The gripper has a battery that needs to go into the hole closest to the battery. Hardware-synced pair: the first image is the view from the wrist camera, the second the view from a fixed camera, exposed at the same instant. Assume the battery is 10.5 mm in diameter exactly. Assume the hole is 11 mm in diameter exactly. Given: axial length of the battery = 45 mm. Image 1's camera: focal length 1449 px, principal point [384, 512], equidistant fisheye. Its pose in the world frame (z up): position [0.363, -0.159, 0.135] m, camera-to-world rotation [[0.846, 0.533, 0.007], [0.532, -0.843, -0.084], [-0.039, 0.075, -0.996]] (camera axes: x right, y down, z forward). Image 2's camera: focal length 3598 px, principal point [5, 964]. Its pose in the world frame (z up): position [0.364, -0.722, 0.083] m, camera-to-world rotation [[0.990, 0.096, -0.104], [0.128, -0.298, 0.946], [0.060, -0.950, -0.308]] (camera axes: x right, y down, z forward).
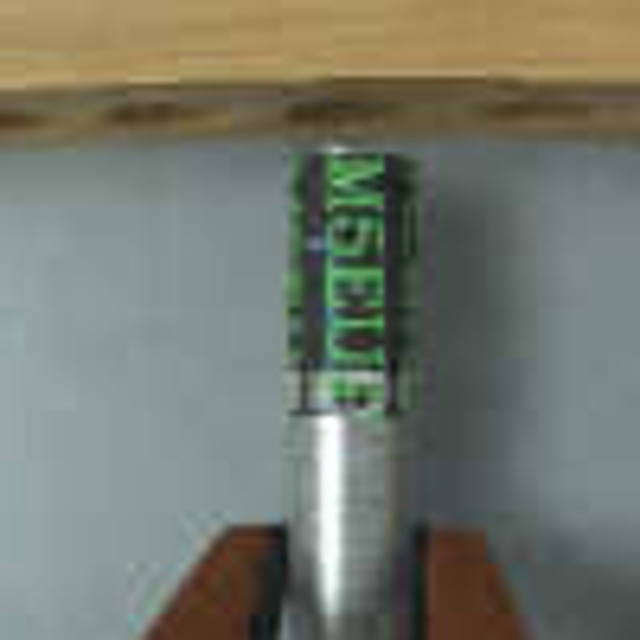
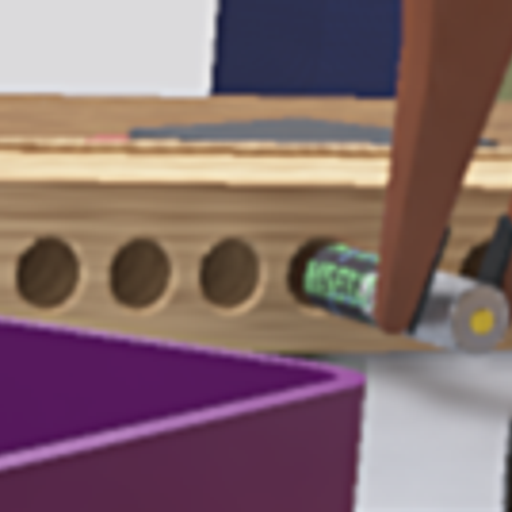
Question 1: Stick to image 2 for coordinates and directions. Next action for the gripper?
It's lined up and straight, so push it straight in.
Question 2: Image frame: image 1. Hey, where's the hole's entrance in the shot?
[350, 115]
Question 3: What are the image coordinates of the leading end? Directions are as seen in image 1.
[352, 160]
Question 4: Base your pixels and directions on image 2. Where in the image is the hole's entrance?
[320, 275]
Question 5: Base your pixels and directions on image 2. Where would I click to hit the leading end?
[333, 278]
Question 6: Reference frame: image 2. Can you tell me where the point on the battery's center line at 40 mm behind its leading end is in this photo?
[465, 316]
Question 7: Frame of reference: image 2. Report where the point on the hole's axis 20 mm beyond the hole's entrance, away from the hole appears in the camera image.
[383, 293]
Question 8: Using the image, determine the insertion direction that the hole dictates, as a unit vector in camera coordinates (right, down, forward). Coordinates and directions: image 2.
[-0.41, -0.30, 0.86]
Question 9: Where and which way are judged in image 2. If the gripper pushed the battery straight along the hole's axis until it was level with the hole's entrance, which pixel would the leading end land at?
[320, 275]
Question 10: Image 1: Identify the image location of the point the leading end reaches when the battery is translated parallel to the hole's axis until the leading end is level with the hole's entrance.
[353, 115]
